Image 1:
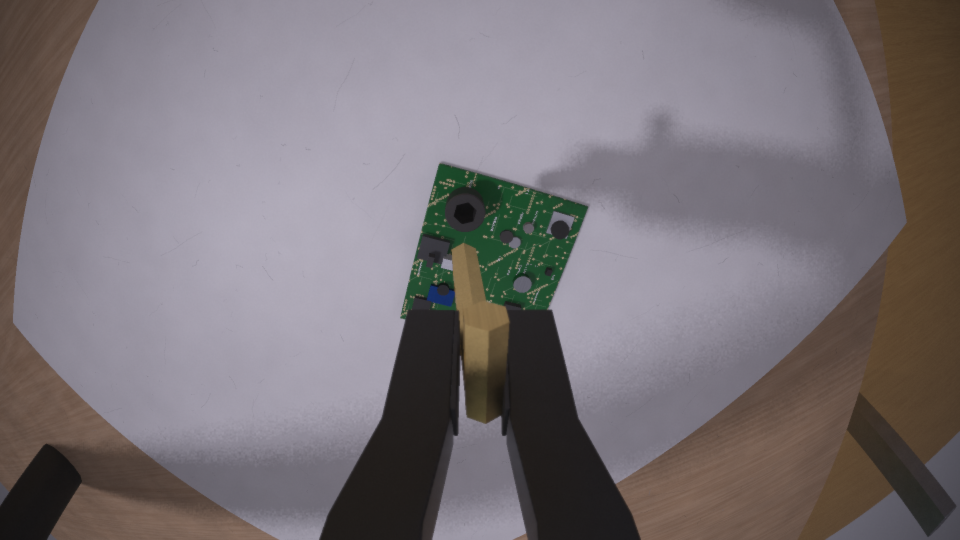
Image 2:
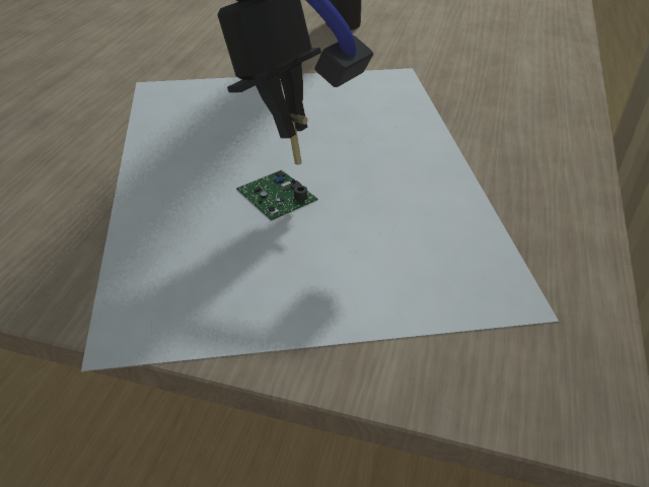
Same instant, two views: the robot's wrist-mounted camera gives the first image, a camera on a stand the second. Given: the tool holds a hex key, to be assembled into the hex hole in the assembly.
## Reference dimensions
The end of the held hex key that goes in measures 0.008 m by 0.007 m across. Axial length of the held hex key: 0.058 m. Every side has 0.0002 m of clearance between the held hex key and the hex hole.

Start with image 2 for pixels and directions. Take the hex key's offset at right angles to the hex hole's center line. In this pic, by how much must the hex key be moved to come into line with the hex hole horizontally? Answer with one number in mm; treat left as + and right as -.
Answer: -2.0 mm
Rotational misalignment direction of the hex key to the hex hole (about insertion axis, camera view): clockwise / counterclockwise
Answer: counterclockwise
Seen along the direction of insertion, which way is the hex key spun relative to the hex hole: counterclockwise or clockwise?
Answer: It's spun counterclockwise.
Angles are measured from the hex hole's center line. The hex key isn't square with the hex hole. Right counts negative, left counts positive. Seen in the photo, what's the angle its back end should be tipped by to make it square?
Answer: -7°
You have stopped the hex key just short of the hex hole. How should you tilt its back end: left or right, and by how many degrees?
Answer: Right, 7°
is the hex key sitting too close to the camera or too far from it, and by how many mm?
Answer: too far from the camera, 2.4 mm
